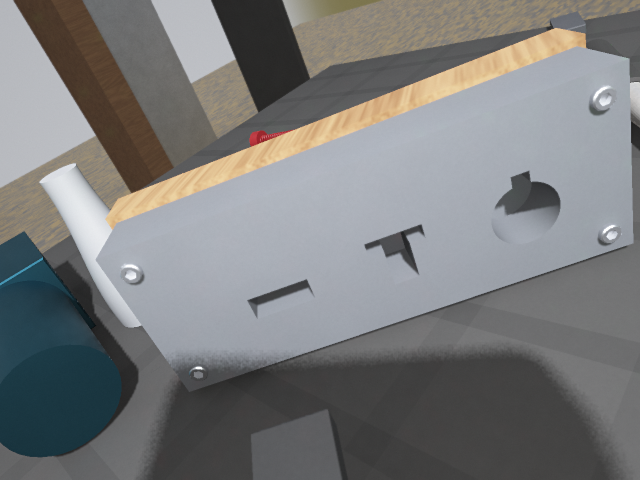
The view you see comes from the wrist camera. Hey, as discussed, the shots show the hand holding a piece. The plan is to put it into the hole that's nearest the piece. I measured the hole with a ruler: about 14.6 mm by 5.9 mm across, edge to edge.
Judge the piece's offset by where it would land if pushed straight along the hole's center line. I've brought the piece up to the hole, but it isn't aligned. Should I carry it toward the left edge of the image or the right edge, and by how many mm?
The left edge, 1 mm

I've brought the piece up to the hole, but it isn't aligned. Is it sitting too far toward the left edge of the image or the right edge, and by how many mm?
The right edge, 1 mm

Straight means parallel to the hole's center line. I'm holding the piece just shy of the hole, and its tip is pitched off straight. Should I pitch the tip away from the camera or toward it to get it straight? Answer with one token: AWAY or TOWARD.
AWAY

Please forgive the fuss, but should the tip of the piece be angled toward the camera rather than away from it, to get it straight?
No

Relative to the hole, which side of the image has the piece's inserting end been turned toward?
Left

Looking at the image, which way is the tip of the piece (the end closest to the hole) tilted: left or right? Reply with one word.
left

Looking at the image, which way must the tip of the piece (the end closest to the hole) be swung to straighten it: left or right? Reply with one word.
right

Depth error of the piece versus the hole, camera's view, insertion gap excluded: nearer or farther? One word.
farther

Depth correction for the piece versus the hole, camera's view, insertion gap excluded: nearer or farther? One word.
nearer
